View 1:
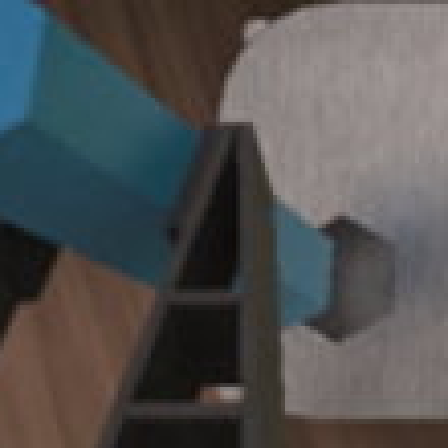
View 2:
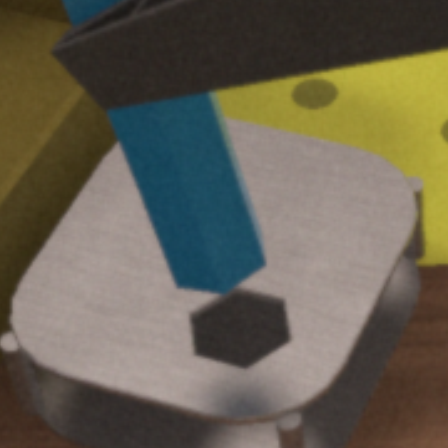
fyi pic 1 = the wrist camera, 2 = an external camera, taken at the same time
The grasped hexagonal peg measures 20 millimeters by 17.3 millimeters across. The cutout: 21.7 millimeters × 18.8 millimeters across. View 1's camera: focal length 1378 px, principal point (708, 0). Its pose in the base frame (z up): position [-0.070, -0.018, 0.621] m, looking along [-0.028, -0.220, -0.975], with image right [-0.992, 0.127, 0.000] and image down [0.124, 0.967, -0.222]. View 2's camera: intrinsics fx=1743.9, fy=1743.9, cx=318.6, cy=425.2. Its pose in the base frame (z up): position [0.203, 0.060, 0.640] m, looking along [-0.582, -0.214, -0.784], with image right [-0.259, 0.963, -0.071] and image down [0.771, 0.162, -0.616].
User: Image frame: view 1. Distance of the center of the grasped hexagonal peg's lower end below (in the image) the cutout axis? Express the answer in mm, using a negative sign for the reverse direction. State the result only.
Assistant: 0.4
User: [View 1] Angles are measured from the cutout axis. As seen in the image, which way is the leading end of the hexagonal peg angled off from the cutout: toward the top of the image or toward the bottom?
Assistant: bottom
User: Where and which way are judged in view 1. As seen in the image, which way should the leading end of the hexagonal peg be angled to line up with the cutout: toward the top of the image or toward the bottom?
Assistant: top
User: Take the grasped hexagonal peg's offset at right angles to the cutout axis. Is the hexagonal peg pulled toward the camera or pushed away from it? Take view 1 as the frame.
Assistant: pushed
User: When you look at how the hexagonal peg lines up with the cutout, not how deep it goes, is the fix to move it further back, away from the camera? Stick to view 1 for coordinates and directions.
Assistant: No
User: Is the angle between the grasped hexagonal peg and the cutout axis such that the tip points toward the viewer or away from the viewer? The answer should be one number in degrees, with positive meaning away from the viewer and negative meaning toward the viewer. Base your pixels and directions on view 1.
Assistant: -1
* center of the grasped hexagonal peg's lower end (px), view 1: (273, 275)
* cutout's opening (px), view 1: (337, 278)
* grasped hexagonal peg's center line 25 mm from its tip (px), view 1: (218, 240)
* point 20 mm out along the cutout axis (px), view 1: (303, 275)
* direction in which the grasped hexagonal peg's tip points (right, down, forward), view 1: [0.01, 0.37, 0.93]
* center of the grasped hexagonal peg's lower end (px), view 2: (219, 258)
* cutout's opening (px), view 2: (240, 326)
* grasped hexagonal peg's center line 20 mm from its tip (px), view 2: (190, 178)
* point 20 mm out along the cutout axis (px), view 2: (228, 256)
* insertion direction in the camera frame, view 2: [0.07, 0.62, 0.78]
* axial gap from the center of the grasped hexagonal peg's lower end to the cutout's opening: 23.0 mm
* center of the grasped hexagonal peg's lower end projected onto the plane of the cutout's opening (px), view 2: (232, 339)
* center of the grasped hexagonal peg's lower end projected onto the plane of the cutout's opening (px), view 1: (315, 278)
